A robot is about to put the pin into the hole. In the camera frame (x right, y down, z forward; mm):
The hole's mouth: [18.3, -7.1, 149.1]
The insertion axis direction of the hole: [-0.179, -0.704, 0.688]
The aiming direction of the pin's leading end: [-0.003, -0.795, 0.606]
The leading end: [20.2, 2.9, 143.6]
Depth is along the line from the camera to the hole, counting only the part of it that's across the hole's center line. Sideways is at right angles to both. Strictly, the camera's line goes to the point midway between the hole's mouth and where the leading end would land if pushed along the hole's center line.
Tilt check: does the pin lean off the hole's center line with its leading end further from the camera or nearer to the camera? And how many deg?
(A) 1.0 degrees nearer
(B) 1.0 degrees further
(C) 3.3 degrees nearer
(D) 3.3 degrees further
C

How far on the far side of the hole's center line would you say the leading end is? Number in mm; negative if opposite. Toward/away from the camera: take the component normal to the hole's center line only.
2.8

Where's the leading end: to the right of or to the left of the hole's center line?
Left

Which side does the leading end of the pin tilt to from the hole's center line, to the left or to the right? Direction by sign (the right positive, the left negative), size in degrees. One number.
11.9
